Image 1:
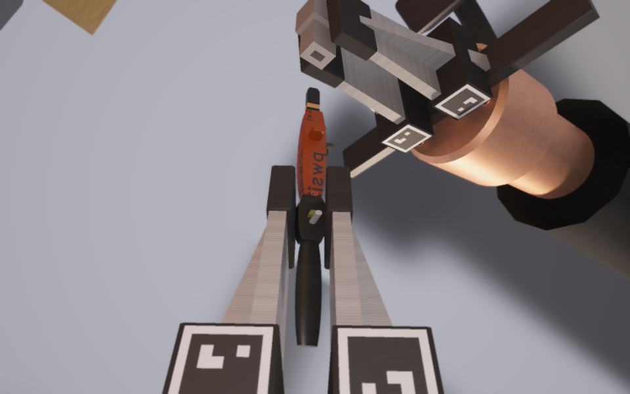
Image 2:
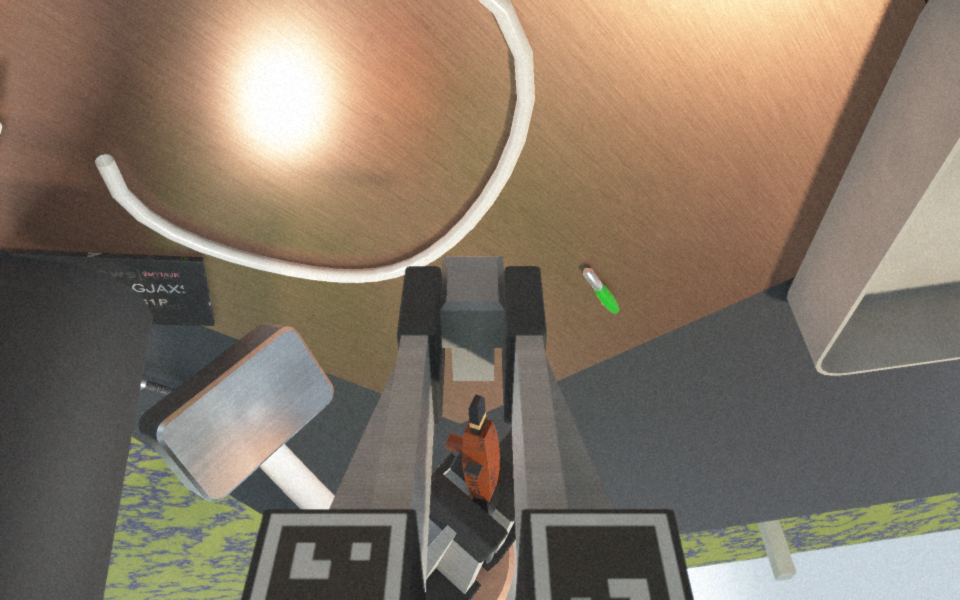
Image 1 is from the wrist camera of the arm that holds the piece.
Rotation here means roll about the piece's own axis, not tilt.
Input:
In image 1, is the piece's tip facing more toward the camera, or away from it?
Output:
away
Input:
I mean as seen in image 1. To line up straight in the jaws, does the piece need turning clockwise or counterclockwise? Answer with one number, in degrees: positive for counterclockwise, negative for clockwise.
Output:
16
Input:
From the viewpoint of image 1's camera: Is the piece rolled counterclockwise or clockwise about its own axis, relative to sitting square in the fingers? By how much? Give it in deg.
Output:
clockwise, 16°
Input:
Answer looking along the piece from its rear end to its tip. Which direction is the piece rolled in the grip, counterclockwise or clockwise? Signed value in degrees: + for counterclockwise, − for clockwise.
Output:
-16
